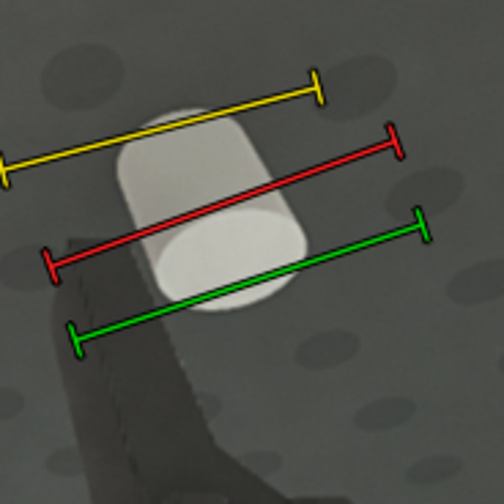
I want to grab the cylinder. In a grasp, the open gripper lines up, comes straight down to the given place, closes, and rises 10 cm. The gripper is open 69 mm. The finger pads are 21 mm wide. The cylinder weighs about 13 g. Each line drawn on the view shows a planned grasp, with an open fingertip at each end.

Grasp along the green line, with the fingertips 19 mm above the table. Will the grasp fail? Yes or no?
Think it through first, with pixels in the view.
Open fingertips: [75, 340] and [422, 224]
Way in: clear.
The fingers overlap it by 9 mm from their tips.
They meet a corner or a slope.
That's too steep for friction to hold.
Answer: Yes
